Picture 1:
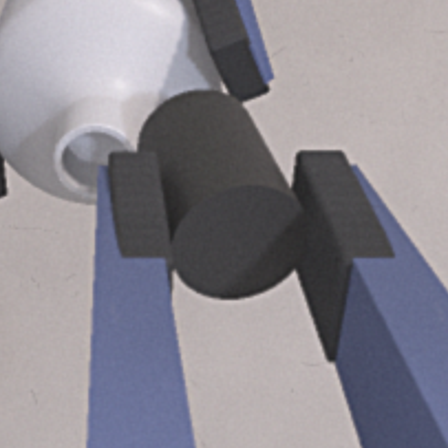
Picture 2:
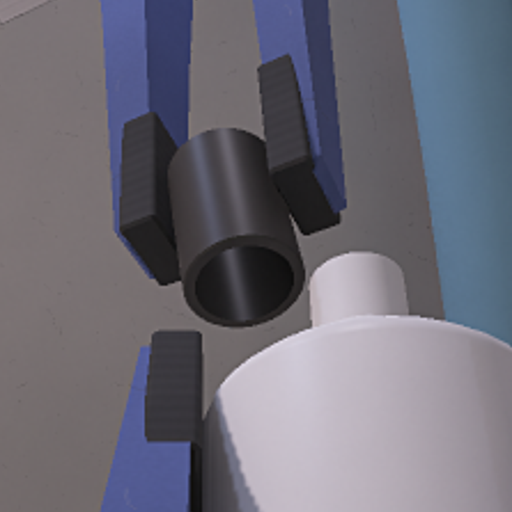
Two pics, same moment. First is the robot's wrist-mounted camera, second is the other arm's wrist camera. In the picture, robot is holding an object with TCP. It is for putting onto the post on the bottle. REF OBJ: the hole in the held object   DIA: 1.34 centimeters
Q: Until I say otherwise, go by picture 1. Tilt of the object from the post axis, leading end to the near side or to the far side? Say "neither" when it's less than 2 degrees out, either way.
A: Near side
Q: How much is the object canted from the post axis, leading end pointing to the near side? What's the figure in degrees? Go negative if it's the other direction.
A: 4.3
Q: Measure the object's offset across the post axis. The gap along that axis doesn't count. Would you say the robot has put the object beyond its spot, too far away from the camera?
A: No
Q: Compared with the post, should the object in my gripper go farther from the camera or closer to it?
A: It should go farther from the camera.
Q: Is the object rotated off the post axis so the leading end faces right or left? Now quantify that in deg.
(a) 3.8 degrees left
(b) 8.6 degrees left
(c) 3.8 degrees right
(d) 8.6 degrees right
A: b
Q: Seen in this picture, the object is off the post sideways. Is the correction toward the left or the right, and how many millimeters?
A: Toward the left, 14 mm
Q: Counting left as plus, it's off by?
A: -14 mm
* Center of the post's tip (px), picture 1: [95, 162]
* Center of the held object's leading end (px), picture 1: [195, 141]
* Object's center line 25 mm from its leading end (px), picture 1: [240, 244]
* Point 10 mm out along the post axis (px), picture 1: [93, 196]
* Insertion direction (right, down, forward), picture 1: [0.07, -0.49, 0.87]
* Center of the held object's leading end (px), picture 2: [244, 284]
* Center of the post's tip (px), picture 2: [356, 282]
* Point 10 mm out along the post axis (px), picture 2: [349, 228]
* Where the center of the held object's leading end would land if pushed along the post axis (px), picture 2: [244, 292]
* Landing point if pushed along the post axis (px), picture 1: [194, 137]
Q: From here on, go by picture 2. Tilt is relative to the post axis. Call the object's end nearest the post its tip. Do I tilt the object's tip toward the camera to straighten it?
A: No.
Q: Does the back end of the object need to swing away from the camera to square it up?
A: No
